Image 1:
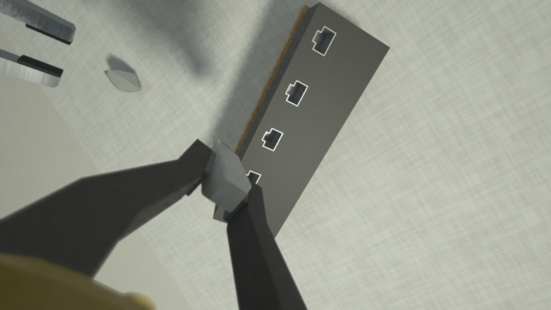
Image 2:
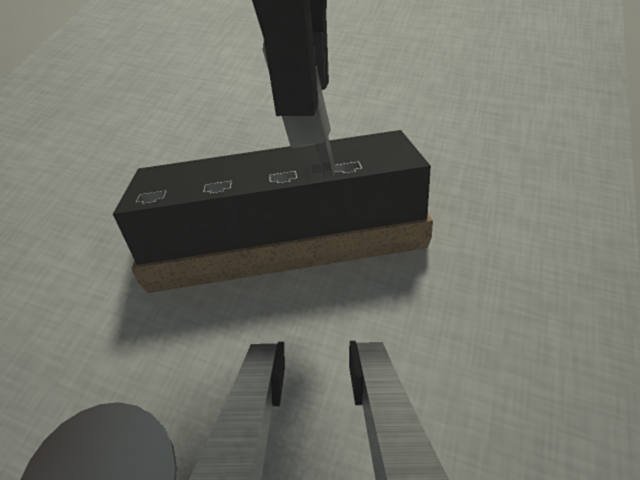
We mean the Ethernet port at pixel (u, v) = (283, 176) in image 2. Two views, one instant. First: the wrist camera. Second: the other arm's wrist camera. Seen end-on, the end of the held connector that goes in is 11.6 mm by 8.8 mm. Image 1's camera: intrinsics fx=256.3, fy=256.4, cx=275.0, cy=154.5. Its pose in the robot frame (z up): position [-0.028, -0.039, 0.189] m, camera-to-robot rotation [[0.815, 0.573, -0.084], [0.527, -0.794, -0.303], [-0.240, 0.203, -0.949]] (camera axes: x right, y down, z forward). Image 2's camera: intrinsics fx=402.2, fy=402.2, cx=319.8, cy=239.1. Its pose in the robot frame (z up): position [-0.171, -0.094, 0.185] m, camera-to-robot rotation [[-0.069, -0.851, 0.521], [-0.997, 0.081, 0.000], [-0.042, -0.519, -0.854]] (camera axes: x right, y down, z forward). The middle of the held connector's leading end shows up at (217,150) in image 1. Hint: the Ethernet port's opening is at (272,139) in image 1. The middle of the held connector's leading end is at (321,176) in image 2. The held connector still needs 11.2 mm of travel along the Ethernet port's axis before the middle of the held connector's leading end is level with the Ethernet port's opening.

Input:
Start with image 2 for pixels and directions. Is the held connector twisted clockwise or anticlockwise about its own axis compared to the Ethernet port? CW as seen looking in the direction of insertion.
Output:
clockwise
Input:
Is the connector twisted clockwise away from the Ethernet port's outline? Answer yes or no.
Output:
Yes
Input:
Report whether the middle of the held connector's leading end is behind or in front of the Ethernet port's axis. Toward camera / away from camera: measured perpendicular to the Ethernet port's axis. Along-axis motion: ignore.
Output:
in front
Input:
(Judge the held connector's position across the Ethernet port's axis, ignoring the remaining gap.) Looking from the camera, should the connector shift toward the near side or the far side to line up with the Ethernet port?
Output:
Far side
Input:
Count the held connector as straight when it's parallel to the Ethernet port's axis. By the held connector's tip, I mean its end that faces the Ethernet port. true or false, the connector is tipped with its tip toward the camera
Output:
true
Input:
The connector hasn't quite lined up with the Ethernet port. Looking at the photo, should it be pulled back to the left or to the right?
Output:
It should be pulled back to the left.
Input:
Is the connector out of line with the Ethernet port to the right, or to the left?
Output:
right
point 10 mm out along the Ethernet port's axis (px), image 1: (274,145)
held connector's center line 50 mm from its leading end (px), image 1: (227,190)
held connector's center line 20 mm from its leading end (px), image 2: (308,126)
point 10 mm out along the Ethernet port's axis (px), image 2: (279,156)
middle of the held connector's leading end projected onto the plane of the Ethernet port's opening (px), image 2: (323,200)
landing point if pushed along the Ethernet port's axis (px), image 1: (219,143)
